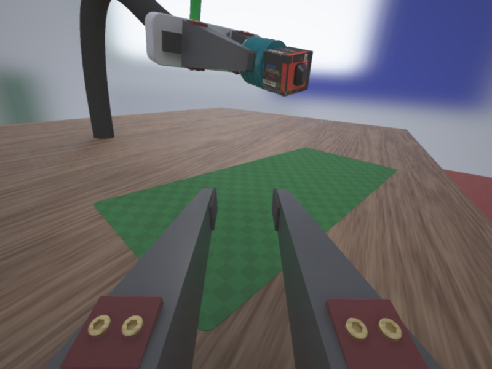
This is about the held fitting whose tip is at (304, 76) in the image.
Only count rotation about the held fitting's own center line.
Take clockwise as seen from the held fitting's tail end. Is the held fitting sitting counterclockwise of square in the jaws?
no
